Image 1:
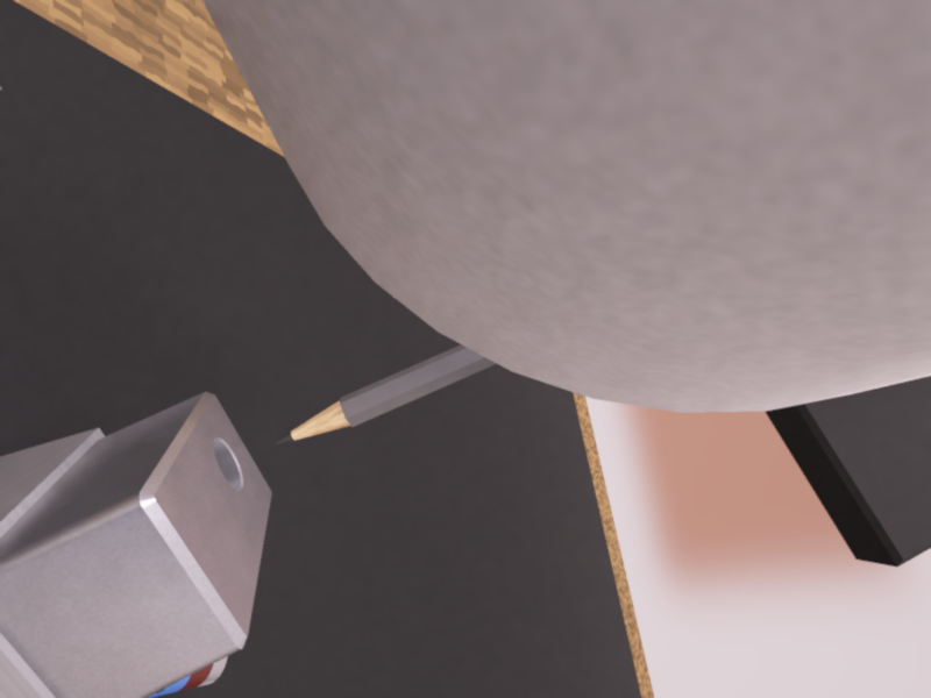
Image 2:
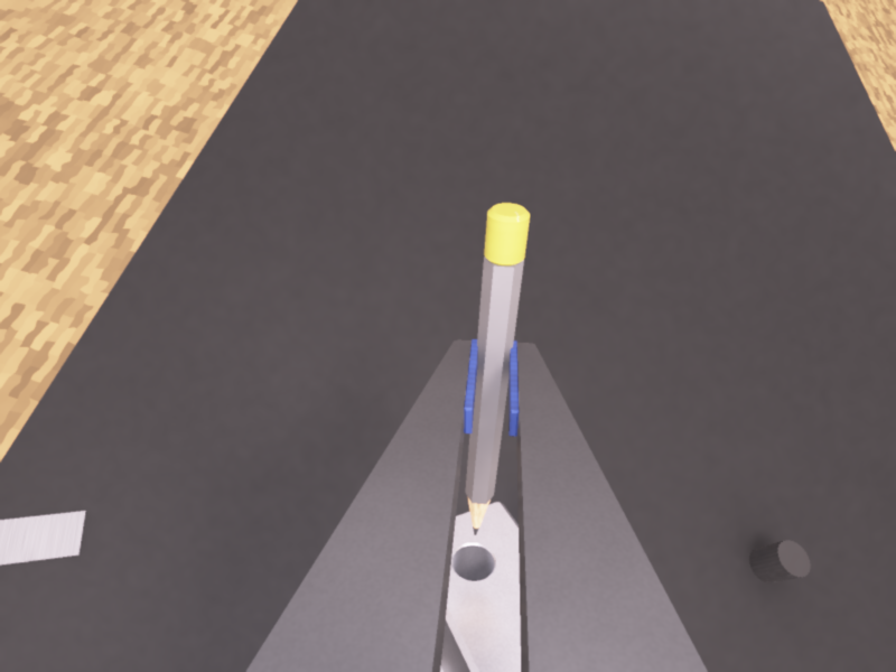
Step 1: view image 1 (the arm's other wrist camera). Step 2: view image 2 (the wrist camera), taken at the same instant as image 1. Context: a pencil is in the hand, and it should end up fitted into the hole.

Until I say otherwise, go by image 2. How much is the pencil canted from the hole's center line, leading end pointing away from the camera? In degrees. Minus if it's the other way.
7

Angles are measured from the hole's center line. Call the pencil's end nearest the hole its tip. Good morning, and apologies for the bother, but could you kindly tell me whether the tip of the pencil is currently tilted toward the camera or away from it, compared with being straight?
Away

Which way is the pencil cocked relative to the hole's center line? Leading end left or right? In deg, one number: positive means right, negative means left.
-3

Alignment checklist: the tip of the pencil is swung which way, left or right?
left
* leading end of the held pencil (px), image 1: x=275, y=443
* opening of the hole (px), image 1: x=228, y=463
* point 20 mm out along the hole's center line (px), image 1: x=291, y=434
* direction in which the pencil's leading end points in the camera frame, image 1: [-0.92, 0.40, 0.00]
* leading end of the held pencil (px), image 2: x=475, y=534
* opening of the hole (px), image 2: x=473, y=561
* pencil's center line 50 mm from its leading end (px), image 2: x=485, y=439
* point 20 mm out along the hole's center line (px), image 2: x=474, y=524
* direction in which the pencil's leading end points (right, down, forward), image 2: [-0.02, 0.81, 0.59]
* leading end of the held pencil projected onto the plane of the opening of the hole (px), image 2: x=474, y=561
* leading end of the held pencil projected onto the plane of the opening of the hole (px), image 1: x=229, y=465
